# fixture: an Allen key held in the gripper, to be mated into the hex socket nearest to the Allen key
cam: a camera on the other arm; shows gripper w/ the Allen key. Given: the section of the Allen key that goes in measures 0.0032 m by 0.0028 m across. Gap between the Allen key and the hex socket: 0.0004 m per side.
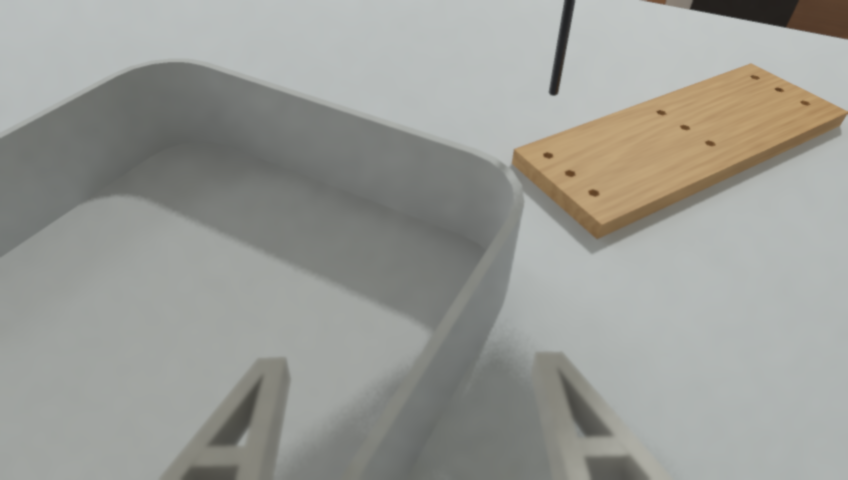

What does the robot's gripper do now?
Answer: Turn the Allen key 11 degrees clockwise, as seen from its rear end. Move the Allen key 3 mm to the right and 2 mm away from the viewer. Then guide it straight in.
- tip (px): (553, 93)
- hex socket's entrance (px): (548, 155)
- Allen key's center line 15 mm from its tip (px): (560, 50)
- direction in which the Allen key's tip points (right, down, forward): [0.01, 0.69, 0.73]
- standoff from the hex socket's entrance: 26 mm
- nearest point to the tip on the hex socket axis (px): (561, 91)
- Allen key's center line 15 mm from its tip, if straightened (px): (562, 49)
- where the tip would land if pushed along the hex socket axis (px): (540, 158)
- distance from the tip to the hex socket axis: 3 mm
